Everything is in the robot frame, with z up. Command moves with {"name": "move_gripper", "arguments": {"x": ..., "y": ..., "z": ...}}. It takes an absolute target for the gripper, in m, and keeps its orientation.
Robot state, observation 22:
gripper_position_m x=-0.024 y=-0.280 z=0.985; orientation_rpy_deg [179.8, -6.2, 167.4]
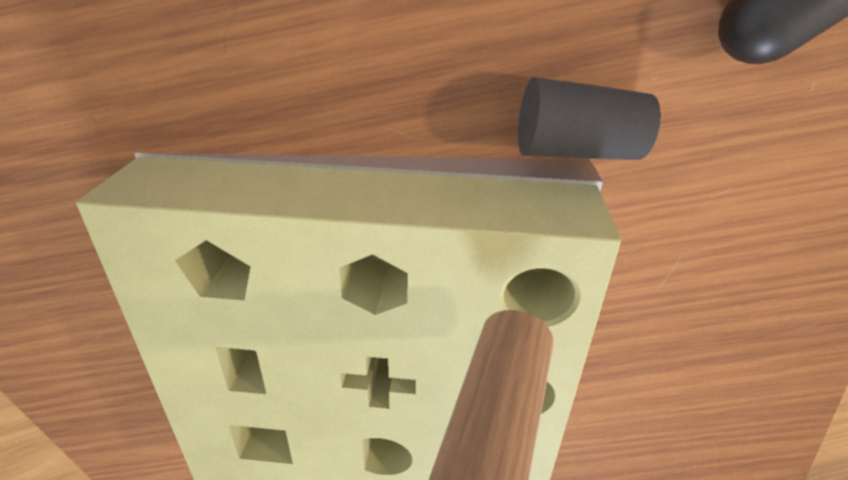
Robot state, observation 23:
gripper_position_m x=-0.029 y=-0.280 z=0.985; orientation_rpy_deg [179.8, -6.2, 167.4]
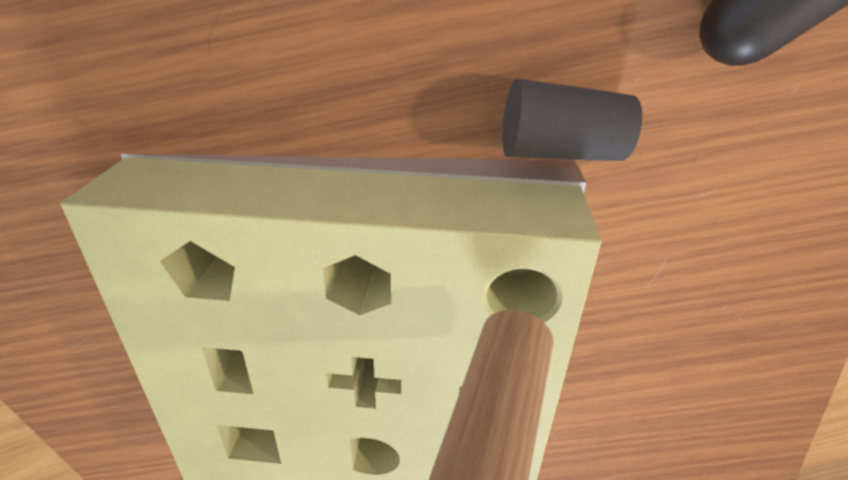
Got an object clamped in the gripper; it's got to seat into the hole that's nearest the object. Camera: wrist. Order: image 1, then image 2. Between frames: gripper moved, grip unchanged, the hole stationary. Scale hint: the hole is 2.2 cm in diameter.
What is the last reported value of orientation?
[179.8, -6.2, 167.4]
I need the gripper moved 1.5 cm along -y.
{"name": "move_gripper", "arguments": {"x": -0.029, "y": -0.295, "z": 0.985}}
